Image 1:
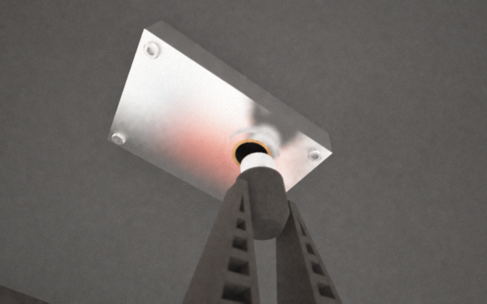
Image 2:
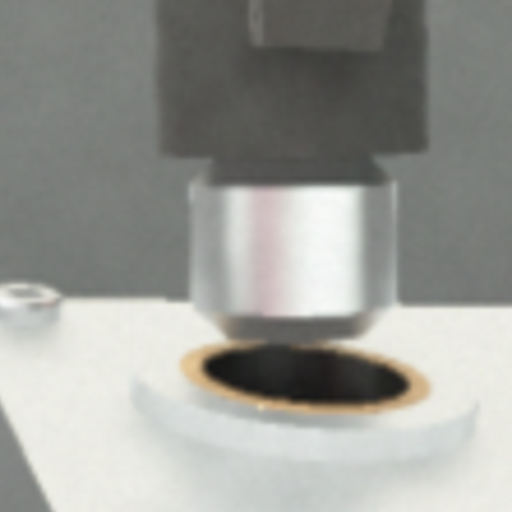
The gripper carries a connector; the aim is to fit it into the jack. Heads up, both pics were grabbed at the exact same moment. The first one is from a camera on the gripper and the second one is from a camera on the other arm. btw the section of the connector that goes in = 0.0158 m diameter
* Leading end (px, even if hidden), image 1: (257, 162)
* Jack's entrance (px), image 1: (251, 155)
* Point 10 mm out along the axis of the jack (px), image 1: (248, 169)
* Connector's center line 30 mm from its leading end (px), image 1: (262, 214)
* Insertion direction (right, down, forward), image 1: [0.15, -0.60, 0.78]
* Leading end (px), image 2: (294, 335)
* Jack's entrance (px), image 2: (305, 375)
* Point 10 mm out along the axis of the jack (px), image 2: (316, 246)
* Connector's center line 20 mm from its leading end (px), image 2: (291, 72)
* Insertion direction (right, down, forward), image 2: [-0.07, 0.98, 0.20]
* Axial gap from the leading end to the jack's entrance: 2.1 mm
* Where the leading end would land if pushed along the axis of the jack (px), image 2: (292, 361)
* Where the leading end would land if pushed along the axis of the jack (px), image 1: (257, 159)
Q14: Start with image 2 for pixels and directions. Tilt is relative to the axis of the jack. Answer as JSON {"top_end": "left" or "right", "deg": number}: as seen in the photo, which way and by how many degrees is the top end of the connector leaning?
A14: {"top_end": "left", "deg": 6}
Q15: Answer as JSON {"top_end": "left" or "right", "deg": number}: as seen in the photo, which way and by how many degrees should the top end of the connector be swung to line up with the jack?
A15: {"top_end": "right", "deg": 6}
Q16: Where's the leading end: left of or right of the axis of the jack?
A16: Left
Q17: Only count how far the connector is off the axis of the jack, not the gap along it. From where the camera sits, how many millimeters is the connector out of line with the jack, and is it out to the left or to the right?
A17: 1.1 mm, to the left
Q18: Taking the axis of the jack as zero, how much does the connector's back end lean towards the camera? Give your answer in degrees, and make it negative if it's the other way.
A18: -9
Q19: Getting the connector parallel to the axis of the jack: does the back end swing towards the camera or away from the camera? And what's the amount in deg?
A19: Towards, 9°
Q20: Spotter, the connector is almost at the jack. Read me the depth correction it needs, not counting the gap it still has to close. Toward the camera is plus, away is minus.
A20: +3.4 mm
